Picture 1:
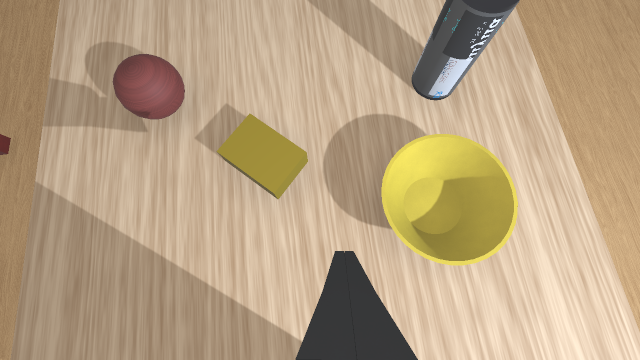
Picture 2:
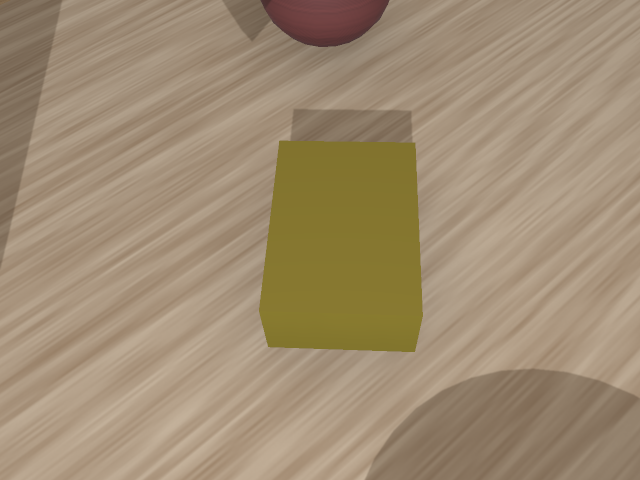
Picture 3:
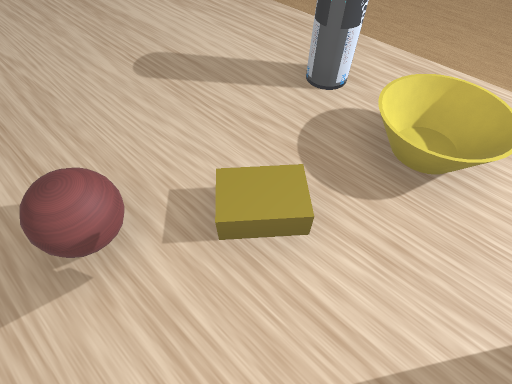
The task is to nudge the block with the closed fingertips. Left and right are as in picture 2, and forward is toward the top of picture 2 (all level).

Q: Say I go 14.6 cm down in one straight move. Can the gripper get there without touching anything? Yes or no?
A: Yes
